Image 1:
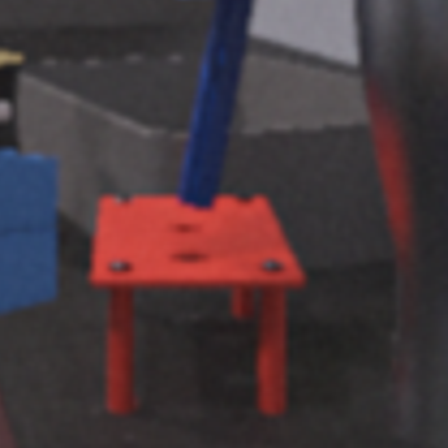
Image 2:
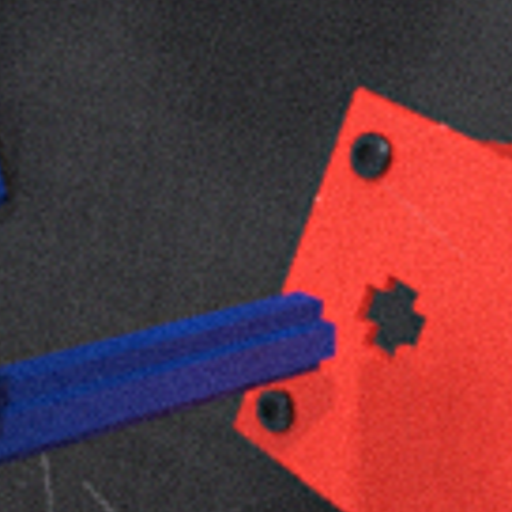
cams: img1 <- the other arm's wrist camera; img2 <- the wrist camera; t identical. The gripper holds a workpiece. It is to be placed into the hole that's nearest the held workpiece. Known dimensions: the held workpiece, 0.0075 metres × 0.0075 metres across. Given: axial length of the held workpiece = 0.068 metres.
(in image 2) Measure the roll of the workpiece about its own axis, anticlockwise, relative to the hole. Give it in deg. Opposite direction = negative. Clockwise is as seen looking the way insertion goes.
12
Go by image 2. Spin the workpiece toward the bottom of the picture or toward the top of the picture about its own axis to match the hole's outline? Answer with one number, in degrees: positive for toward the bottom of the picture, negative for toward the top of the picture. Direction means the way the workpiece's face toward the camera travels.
12
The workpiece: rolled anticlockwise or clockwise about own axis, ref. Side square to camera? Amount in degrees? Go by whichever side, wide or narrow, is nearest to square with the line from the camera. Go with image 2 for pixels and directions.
clockwise, 27°
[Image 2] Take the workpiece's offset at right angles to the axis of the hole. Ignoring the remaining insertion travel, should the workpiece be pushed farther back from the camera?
No.
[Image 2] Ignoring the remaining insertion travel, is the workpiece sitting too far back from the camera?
Yes.
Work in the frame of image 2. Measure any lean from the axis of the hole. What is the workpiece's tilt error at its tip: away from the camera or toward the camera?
The tip is off by 6° toward the camera.
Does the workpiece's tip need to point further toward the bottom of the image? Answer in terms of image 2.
Yes
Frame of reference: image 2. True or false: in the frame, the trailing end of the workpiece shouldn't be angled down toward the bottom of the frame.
True
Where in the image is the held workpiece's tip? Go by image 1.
(195, 206)
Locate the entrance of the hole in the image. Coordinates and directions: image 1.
(189, 257)
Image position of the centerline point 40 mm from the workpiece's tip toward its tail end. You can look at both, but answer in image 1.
(232, 20)
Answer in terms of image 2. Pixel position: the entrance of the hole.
(390, 318)
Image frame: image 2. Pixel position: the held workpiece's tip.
(312, 329)
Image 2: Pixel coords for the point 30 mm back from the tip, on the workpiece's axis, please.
(72, 395)
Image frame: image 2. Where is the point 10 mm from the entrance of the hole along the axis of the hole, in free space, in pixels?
(328, 320)
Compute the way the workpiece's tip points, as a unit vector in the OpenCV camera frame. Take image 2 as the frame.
[0.83, -0.17, 0.53]
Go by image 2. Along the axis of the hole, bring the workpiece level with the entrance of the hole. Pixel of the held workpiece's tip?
(381, 326)
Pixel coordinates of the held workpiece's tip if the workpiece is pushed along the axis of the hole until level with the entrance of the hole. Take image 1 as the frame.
(196, 258)
